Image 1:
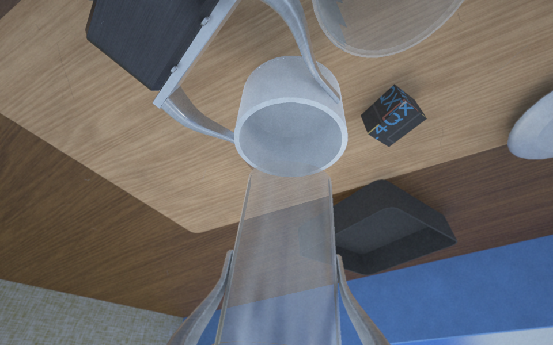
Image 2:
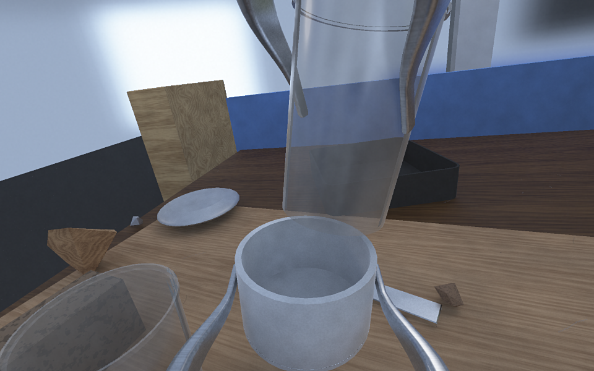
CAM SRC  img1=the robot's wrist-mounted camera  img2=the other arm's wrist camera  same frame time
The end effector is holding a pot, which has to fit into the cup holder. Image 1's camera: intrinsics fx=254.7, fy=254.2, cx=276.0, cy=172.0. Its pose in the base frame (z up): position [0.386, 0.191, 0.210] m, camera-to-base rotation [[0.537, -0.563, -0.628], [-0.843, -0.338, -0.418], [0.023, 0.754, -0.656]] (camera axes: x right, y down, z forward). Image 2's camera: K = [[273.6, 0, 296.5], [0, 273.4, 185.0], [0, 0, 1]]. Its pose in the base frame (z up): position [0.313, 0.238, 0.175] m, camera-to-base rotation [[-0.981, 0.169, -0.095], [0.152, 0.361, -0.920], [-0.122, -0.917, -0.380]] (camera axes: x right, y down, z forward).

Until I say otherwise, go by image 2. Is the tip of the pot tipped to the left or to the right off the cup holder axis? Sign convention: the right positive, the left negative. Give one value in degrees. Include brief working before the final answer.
Tip at (332, 210)
50 mm back along its center line: (349, 113)
If it were straight, that would be at (335, 113)
The difference has a component of 14.1 px to the right
At about 2.18 px/mm, that's 14.1 / 2.18 = 6.5 mm
Its tail end leans asin(6.5 / 50) = 7° that way, so its tip points to the left
Answer: -7
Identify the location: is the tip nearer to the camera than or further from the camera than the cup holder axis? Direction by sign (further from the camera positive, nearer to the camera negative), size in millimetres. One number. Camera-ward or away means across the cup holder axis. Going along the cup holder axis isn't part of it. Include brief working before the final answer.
Image 2: tip at (332, 210), cup holder at (305, 249)
Image 1: tip at (289, 182), cup holder at (289, 144)
Let g be the gap along the axis, d the offset away from image 2's camera, and s the offset to the right in image 2
s ≈ 13.6 mm
In image 2 it looks 20.3 mm out along the axis: 0.81 g + 0.59 d - 0.04 s = 20.3
In image 1 it looks 0.5 mm across the axis (right is positive): 0.68 d - 0.74 s = 0.5
Solving: g = 14.4 mm, d = 15.5 mm
Answer: 15.5
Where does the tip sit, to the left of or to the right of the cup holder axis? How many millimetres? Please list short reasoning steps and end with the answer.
Tip at (332, 210), cup holder at (305, 249)
Gap along the axis ≈ 14.4 mm
Pushed straight in, it lands at (331, 233)
Its miss has a component of 26.1 px to the right
Scale that way ≈ 1.91 px/mm
Offset = 26.1 / 1.91 = 13.7 mm
Answer: 13.7 mm right
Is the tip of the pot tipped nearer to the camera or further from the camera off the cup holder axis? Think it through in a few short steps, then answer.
If it were straight, the pot would be seen about 62° from end-on
It's seen about 67° from end-on
Its tail end leans 67 - 62 = 5° further from the camera, so its tip points nearer to the camera
Answer: nearer
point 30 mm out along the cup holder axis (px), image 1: (288, 184)
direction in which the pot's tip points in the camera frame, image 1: [0.09, -0.87, 0.48]
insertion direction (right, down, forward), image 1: [0.05, -0.80, 0.60]
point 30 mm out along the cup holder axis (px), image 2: (304, 195)
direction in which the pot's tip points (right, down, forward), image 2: [-0.12, 0.94, 0.33]
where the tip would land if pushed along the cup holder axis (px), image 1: (290, 165)
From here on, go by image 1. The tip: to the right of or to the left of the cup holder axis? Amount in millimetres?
0.4 mm right
